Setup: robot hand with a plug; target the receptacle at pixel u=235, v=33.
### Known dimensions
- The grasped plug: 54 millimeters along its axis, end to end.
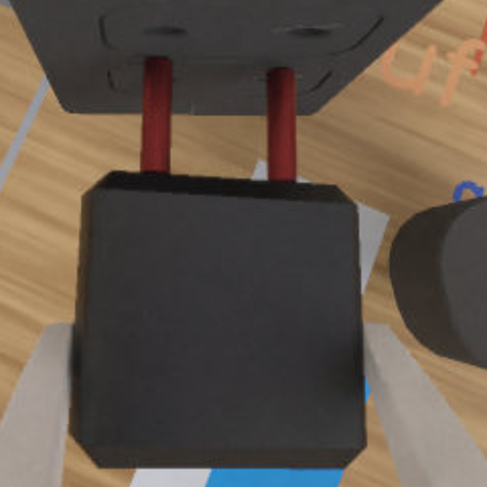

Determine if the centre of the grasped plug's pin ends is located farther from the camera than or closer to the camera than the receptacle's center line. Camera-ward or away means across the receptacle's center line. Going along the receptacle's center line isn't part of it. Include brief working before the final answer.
Tip at [220, 64], receptacle at [235, 33]
Gap along the axis ≈ 0.7 mm
Pushed straight in, it lands at [220, 59]
Its miss has a component of 25.8 px farther from the camera
Scale that way ≈ 1.66 px/mm
Offset = 25.8 / 1.66 = 15.5 mm
=> farther
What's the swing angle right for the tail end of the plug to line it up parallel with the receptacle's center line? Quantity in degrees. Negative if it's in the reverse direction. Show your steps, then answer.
Tip at [220, 64]
50 mm back along its center line: [216, 432]
If it were straight, that would be at [227, 431]
The difference has a component of 10.2 px left
At about 7.57 px/mm, that's 10.2 / 7.57 = 1.3 mm
Its tail end leans asin(1.3 / 50) = 1° that way, so its tip points right
=> 1
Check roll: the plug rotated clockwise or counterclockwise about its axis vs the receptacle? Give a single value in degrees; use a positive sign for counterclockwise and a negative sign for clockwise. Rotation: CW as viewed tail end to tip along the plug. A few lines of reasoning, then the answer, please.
Across its tip, its midline runs from [144, 57] to [293, 70]
Matched to the receptacle, that would run from [143, 61] to [298, 67]
So it's rolled about 12° clockwise
=> -12
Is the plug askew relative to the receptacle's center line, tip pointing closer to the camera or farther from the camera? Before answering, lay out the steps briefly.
If it were straight, the plug would be seen about 77° from end-on
It's seen about 76° from end-on
Its tail end leans 77 - 76 = 1° closer to the camera, so its tip points farther from the camera
=> farther
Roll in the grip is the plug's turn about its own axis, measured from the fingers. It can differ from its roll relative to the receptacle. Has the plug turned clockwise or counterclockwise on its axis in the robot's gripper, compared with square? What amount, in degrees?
12° clockwise
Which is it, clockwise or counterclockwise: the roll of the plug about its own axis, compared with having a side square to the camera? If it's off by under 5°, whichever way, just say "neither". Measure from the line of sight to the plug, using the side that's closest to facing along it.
clockwise
